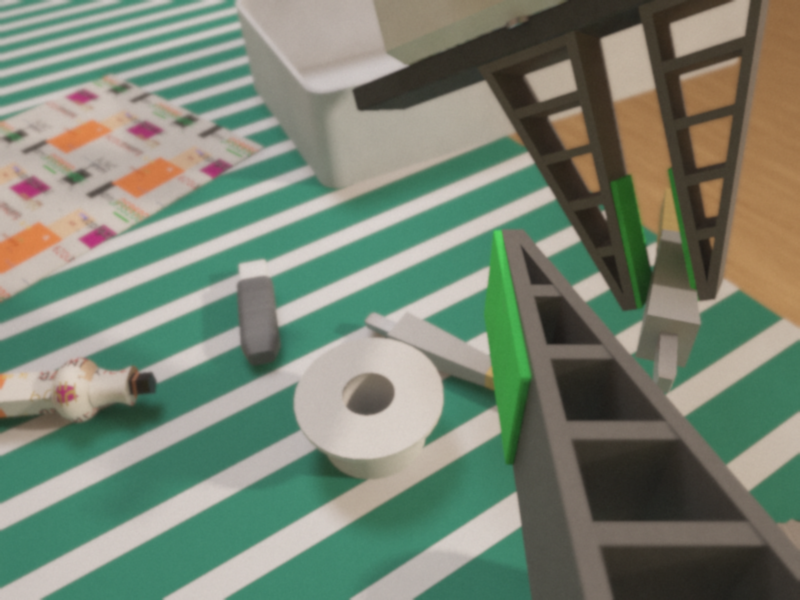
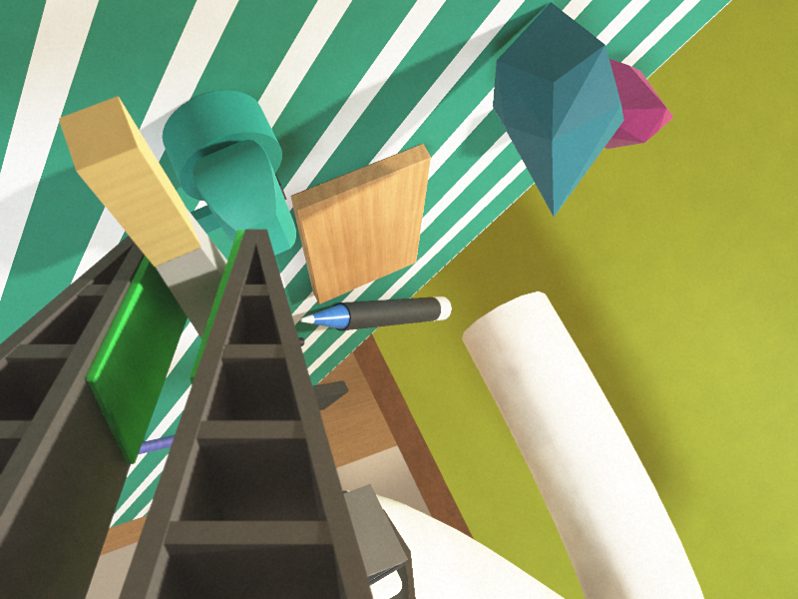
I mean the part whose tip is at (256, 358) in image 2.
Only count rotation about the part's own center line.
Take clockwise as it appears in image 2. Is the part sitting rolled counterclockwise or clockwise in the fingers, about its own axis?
Counterclockwise
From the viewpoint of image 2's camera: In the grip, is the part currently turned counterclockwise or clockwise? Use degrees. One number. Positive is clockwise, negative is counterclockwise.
-26
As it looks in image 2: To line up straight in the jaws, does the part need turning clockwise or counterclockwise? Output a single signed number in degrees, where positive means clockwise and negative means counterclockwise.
26
